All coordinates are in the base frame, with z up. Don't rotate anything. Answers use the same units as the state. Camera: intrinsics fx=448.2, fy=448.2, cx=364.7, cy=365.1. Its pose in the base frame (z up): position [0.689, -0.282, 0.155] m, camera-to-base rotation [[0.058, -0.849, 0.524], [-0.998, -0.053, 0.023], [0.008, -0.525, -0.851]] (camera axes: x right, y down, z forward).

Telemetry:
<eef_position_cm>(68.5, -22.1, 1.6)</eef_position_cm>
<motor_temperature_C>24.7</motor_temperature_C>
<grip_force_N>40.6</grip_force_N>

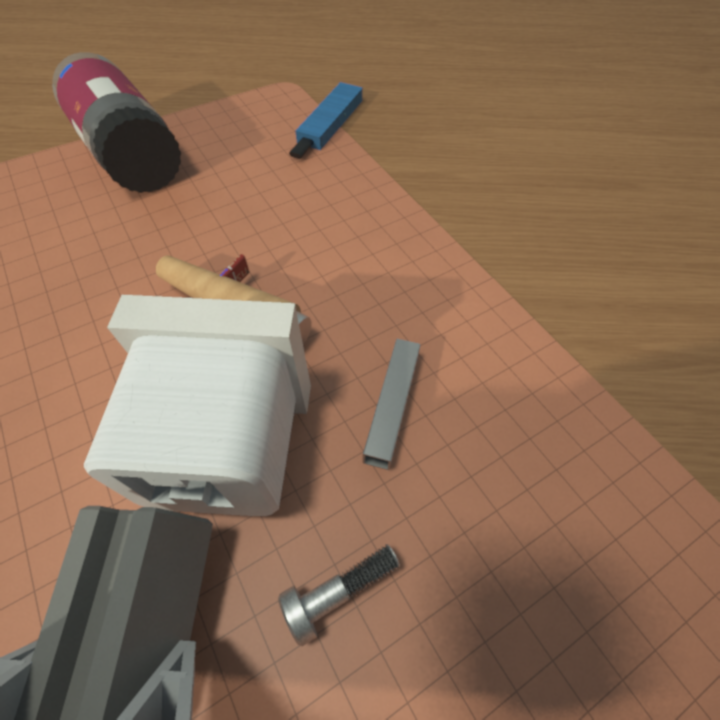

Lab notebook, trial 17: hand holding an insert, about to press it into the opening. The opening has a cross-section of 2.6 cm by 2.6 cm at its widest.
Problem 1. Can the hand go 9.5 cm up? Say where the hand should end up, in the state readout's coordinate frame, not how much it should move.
(68.5, -22.1, 11.1)
